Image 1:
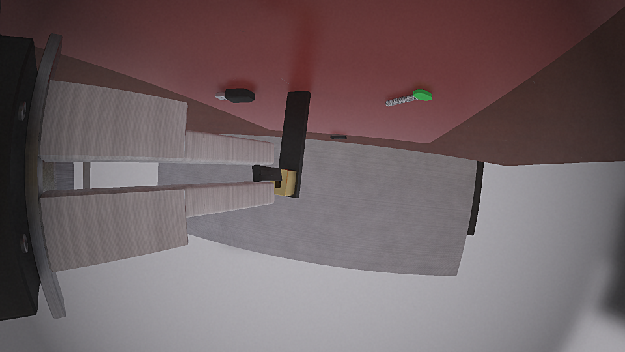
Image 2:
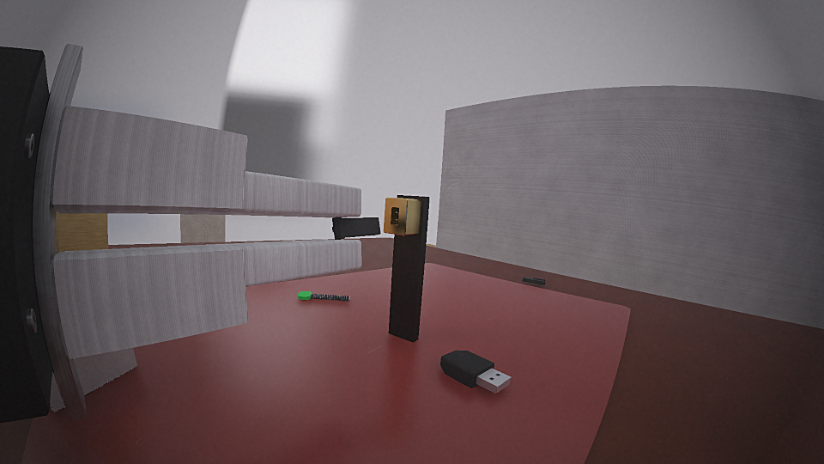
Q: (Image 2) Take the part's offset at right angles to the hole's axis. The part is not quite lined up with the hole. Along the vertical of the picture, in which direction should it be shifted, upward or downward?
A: Upward

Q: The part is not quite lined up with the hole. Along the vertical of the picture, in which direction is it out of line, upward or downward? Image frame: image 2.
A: Downward

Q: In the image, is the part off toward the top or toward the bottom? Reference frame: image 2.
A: Bottom

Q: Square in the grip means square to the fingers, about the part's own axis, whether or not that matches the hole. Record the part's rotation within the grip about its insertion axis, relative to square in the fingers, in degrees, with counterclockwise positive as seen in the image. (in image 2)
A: +9.0°

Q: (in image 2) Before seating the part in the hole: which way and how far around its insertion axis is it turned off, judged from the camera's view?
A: counterclockwise 15.2°

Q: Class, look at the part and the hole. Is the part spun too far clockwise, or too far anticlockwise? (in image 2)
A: anticlockwise

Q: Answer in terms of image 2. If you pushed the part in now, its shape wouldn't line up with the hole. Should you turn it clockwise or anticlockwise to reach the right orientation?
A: Turn it clockwise.

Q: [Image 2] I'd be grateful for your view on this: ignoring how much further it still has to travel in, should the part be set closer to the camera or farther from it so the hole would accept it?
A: closer
